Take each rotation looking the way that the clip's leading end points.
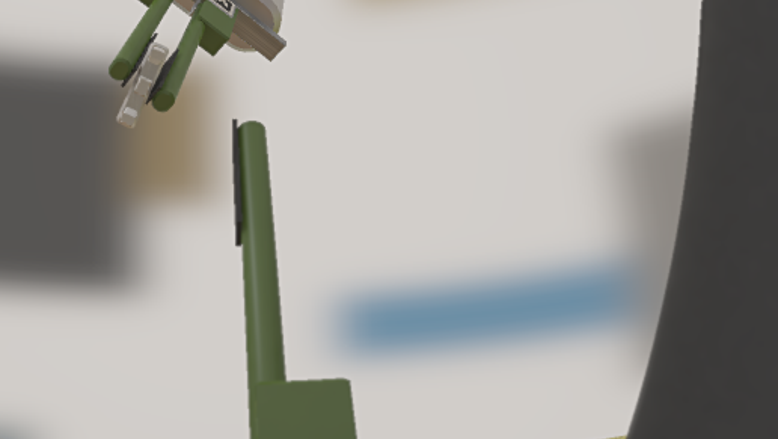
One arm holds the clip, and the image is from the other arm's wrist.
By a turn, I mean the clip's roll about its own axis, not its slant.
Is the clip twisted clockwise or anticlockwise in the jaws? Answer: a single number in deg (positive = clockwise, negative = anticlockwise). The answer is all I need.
12
